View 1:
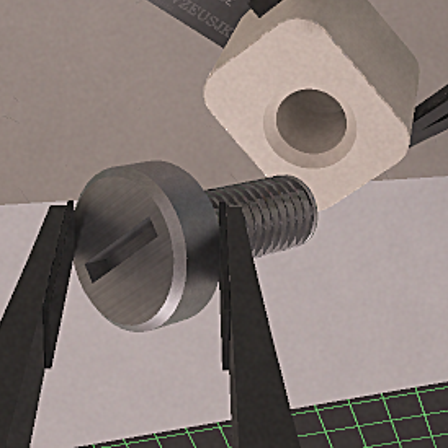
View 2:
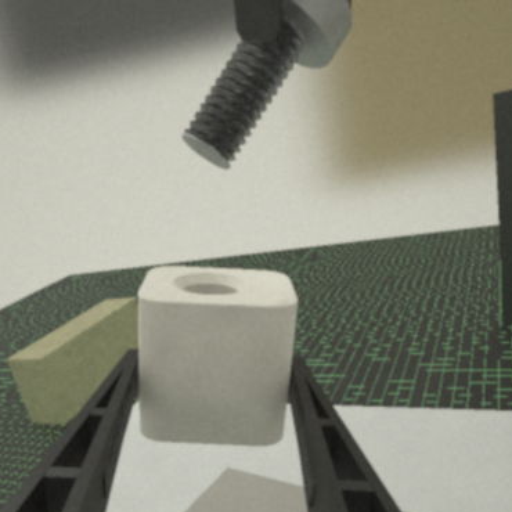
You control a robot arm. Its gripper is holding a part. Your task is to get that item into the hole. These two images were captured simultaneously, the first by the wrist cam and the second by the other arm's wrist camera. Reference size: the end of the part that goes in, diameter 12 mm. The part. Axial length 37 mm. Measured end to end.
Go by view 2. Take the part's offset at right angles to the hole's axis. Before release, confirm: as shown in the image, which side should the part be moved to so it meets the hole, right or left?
Right
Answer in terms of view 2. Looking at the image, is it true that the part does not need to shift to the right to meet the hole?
No
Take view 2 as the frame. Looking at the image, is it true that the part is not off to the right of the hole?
Yes
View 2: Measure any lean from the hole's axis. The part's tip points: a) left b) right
a
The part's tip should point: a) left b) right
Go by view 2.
b
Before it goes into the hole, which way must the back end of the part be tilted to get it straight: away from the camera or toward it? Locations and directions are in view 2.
The back end must be tilted 15.2° toward the camera.
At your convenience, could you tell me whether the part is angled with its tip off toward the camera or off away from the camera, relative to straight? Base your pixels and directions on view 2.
Toward
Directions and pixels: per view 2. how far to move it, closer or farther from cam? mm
closer, 1 mm
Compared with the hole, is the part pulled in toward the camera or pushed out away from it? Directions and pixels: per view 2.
Pushed out
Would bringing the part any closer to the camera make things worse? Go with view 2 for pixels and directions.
No
